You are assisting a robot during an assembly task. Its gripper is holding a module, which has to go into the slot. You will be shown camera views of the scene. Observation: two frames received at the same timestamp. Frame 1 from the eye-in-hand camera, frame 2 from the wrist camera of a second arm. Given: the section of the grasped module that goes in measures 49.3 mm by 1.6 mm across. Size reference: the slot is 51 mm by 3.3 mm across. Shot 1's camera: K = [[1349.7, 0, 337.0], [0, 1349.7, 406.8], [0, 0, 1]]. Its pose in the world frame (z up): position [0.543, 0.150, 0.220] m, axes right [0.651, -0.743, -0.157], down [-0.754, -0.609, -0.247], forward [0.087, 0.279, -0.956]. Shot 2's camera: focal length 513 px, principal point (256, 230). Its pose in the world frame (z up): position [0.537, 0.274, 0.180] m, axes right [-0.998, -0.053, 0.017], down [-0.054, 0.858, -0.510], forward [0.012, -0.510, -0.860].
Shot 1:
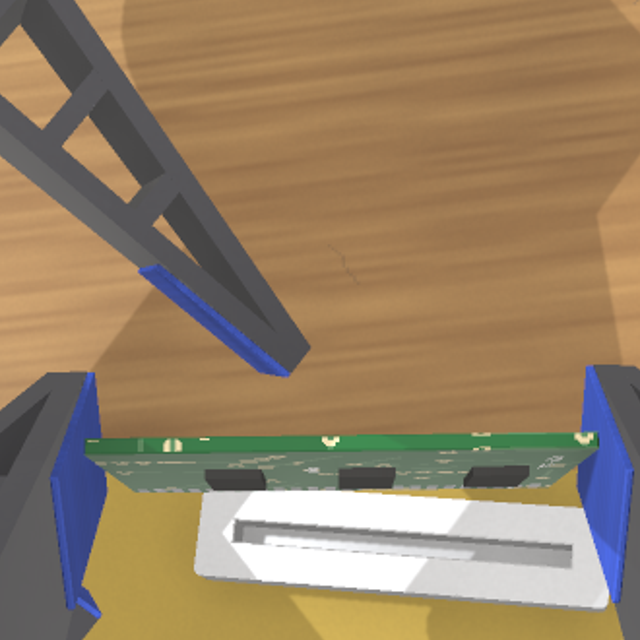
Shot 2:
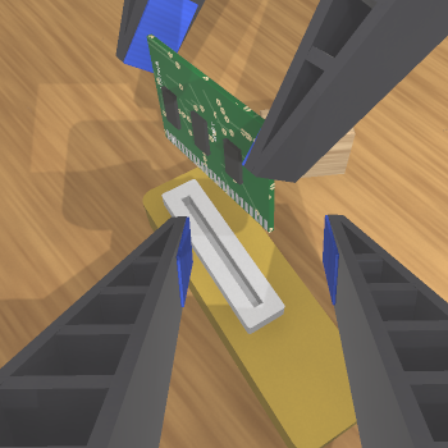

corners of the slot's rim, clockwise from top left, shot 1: (235, 519), (572, 544), (571, 567), (232, 541)
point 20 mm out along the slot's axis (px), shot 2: (216, 217)
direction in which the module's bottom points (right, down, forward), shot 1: [0.00, 0.17, 0.98]
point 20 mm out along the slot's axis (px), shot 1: (382, 520)
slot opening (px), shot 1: (399, 543)
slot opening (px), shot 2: (219, 247)
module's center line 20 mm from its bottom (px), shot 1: (341, 461)
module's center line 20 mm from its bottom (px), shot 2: (209, 122)
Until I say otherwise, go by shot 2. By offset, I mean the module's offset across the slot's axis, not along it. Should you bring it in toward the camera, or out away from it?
Out away from it
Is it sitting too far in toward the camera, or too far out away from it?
Too far in toward the camera
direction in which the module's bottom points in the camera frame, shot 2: [0.02, 0.65, 0.76]
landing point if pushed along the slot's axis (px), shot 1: (385, 538)
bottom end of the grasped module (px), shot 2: (215, 179)
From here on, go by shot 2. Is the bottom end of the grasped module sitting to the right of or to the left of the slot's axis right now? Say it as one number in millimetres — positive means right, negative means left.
+0.5
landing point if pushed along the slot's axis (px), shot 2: (221, 252)
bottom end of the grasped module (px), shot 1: (341, 483)
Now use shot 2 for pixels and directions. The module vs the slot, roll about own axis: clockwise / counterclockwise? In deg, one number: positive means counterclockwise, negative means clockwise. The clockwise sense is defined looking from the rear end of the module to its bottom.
+6.1
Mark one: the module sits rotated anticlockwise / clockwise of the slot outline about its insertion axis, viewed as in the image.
anticlockwise
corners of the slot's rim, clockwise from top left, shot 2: (181, 198), (189, 194), (262, 302), (254, 307)
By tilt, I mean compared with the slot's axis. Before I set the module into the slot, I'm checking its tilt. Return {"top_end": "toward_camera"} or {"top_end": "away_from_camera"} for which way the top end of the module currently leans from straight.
{"top_end": "away_from_camera"}
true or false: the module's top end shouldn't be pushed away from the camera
true
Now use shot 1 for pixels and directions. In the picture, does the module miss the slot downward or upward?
It misses upward in the picture.
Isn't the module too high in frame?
Yes
